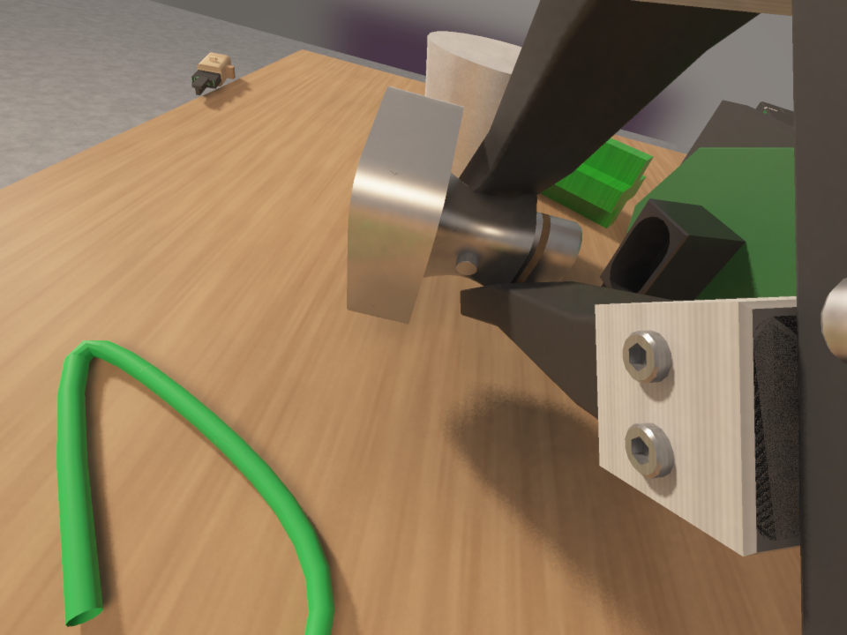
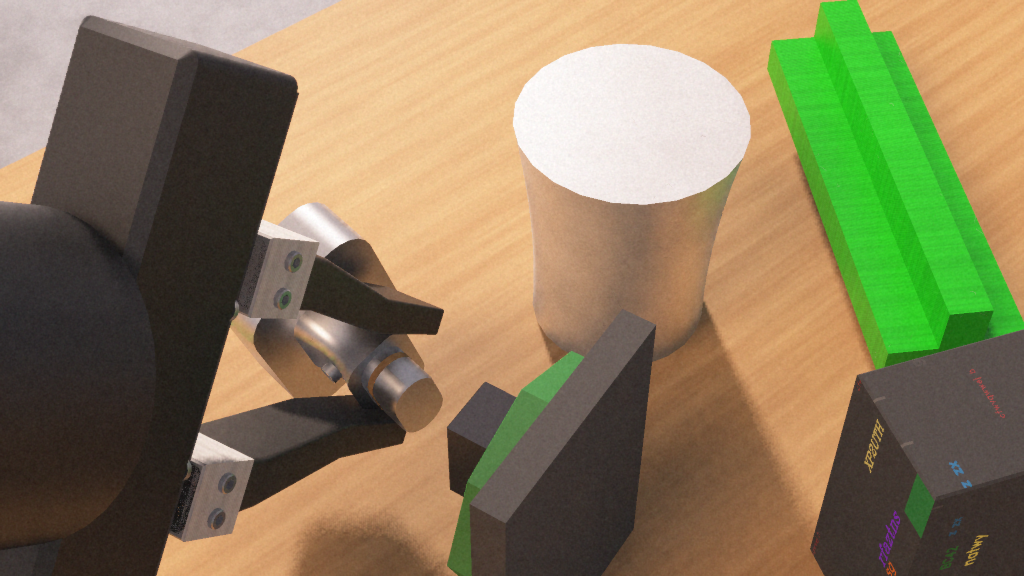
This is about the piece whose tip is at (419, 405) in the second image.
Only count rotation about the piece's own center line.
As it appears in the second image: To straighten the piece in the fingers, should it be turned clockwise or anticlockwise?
Anticlockwise

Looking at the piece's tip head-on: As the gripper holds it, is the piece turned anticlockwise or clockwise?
Clockwise
